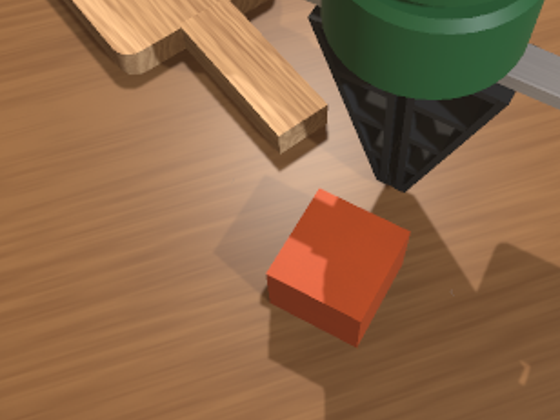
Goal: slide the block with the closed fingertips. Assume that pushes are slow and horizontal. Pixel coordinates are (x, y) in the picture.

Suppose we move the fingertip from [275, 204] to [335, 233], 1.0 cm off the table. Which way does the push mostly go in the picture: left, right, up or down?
right

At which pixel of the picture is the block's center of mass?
[338, 268]

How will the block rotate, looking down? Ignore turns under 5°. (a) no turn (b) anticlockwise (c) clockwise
c
